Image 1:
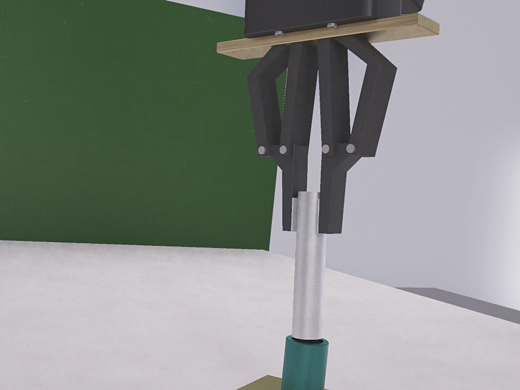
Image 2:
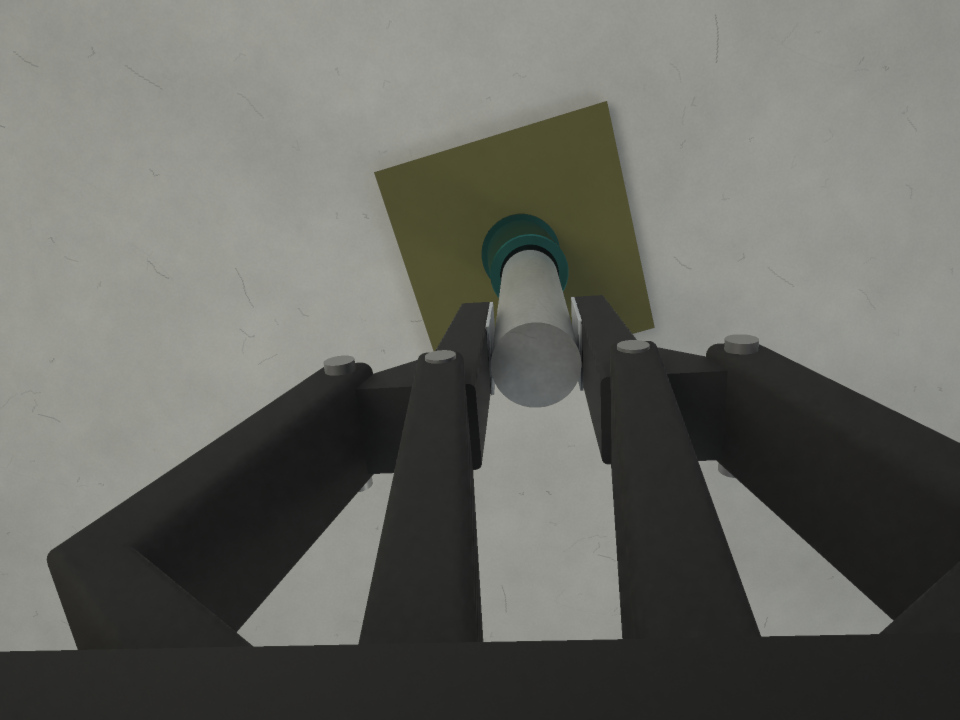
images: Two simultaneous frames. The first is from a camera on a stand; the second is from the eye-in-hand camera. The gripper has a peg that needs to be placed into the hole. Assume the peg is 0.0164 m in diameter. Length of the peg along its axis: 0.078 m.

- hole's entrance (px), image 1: [307, 339]
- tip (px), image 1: [306, 336]
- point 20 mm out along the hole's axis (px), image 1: [311, 302]
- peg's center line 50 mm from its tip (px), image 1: [310, 244]
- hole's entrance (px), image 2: [529, 274]
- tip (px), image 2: [529, 277]
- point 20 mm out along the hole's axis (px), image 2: [536, 288]
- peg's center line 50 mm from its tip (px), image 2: [532, 323]
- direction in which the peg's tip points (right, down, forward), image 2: [0.05, -0.33, 0.94]
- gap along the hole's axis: 1.6 mm
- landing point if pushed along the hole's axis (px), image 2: [529, 276]
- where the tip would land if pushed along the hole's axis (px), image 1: [306, 339]
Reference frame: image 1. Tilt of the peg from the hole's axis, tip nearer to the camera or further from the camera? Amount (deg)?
nearer, 2°
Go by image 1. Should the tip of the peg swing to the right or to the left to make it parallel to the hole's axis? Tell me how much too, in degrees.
left, 3°
